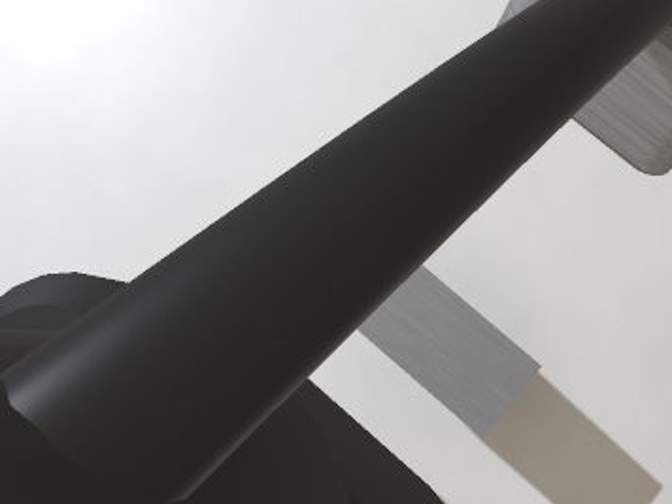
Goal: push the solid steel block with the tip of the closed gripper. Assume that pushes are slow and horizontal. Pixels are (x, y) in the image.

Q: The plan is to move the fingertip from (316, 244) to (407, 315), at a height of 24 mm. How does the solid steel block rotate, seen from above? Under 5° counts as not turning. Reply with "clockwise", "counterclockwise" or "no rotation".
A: no rotation
